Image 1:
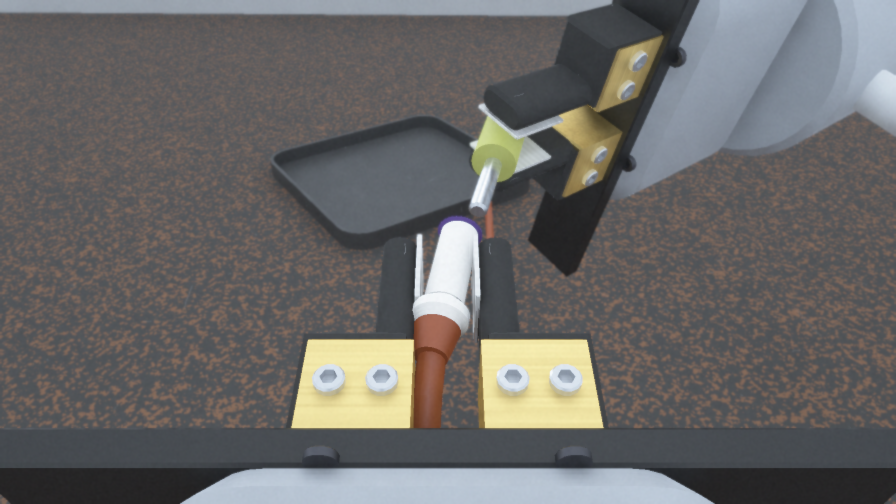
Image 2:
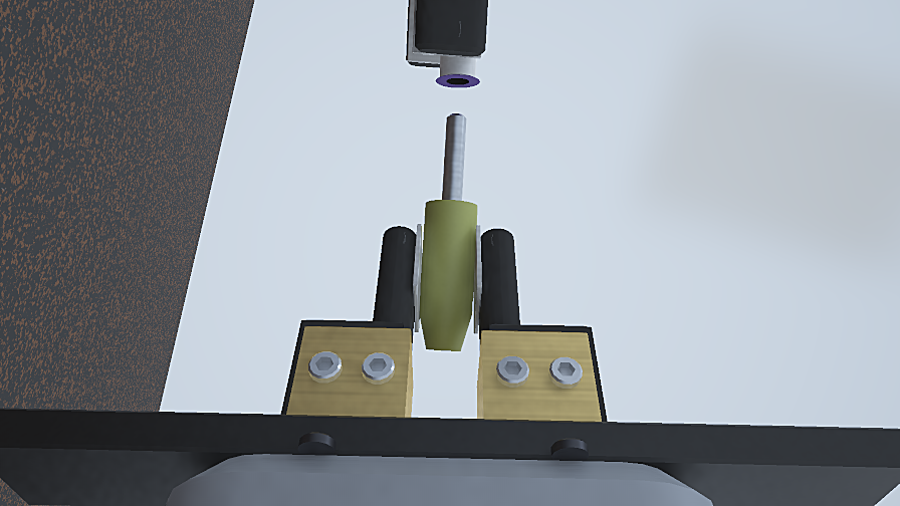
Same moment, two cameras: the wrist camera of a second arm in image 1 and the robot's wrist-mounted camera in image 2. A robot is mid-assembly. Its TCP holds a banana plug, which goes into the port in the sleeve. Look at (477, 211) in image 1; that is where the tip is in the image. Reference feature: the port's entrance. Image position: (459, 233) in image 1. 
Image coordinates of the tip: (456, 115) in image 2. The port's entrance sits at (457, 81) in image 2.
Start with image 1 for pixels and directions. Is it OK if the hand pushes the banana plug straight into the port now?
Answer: Not yet. Tilt the banana plug's rear end 4° to the left, pivoting on its tip. Shift the banana plug 2.5 mm to the left. Then guide it straight in.
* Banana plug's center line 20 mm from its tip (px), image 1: (495, 158)
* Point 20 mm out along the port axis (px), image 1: (474, 172)
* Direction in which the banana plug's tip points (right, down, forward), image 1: [-0.24, 0.65, -0.72]
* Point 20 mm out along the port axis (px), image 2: (455, 179)
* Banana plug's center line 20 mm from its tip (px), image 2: (451, 214)
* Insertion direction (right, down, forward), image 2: [0.02, -1.00, 0.04]
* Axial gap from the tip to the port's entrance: 7.6 mm
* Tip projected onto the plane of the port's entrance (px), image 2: (457, 77)
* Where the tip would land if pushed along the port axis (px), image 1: (472, 236)
